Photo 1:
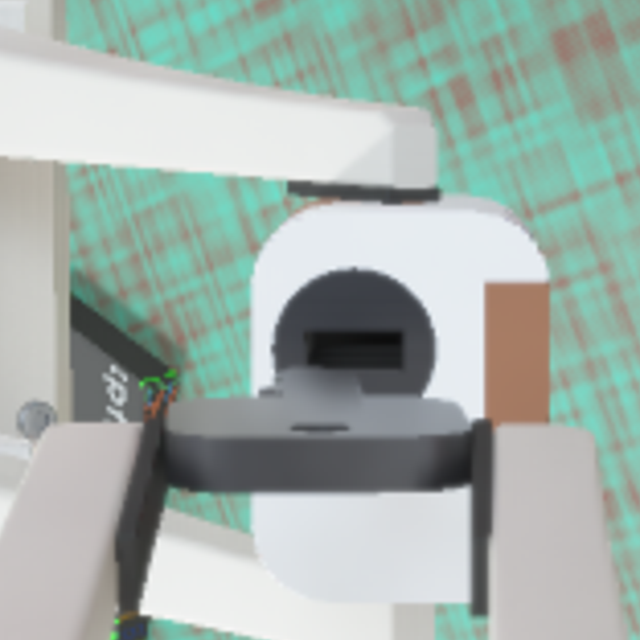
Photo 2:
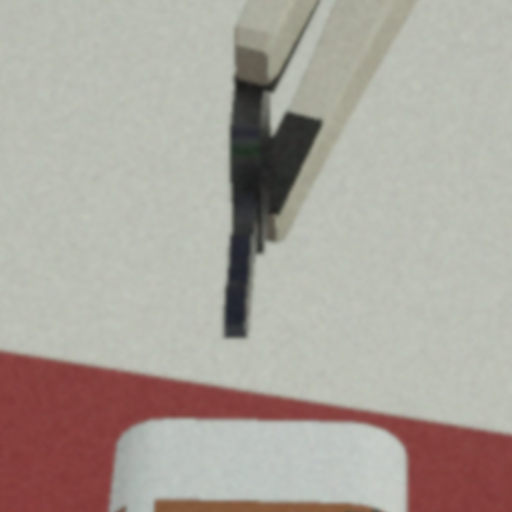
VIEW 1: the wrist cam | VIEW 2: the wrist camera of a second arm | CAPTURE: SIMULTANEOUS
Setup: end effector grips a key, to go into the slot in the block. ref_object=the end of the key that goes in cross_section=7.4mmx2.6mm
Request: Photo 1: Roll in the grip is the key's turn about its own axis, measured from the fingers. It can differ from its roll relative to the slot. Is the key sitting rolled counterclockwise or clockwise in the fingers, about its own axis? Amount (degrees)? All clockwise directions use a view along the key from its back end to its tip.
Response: 0 degrees

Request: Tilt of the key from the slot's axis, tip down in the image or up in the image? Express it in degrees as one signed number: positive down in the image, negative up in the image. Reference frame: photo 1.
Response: -1

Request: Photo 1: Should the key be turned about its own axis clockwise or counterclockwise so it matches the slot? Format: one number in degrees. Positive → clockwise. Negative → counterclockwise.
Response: 0

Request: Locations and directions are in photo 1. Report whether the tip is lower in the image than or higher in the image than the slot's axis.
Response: Lower

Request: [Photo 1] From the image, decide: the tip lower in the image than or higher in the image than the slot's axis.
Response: Lower

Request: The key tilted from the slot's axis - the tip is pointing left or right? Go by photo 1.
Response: Left

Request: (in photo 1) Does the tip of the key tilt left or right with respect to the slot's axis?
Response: Left
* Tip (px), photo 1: (304, 385)
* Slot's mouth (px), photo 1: (354, 350)
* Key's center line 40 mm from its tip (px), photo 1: (321, 464)
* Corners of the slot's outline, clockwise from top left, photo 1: (304, 329), (403, 330), (403, 370), (304, 369)
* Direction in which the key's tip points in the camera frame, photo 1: [-0.05, -0.13, 0.99]
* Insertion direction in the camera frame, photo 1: [0.02, -0.12, 0.99]
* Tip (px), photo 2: (234, 332)
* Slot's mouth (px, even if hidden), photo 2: (218, 466)
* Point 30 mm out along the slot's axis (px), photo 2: (234, 265)
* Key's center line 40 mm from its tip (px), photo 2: (256, 107)
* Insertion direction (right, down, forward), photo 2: [-0.03, 0.83, -0.55]
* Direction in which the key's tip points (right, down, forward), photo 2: [-0.03, 0.79, -0.61]
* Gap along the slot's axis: 16.6 mm
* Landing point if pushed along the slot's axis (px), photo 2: (225, 448)
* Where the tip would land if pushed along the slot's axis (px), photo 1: (313, 361)

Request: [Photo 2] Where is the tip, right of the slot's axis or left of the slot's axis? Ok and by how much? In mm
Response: Right, 0.6 mm
